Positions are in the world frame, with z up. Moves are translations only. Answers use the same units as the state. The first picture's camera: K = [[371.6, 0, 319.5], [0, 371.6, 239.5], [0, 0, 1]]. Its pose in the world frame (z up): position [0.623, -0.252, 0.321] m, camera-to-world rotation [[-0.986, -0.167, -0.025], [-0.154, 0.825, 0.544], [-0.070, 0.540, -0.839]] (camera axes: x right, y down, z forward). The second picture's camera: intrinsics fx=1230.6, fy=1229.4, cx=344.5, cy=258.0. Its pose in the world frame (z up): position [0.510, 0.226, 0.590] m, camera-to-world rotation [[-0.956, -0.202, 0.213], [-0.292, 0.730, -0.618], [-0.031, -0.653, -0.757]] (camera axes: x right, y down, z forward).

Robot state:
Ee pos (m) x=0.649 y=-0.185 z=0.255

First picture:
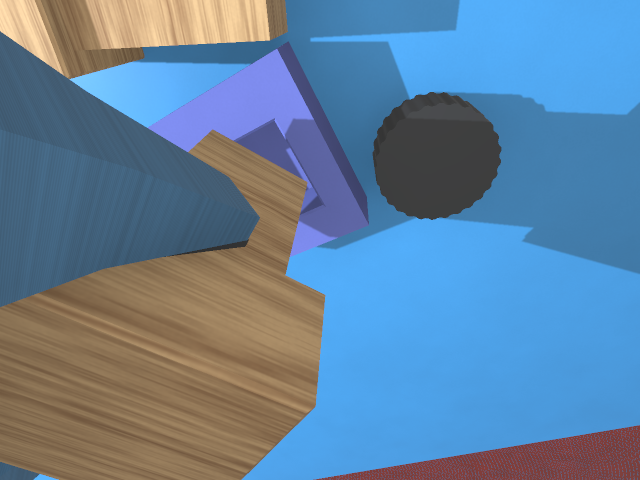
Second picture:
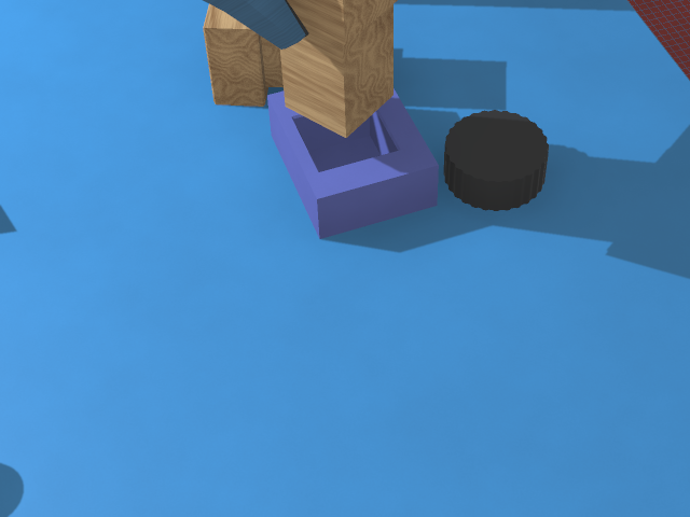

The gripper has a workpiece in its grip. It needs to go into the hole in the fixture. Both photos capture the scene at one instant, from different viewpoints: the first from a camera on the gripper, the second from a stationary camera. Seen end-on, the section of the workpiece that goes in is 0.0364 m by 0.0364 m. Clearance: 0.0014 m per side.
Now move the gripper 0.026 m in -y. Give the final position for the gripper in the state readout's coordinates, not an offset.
x=0.649 y=-0.211 z=0.255
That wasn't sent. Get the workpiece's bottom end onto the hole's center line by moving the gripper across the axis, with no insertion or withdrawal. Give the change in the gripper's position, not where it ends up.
x=-0.003 y=0.003 z=0.000
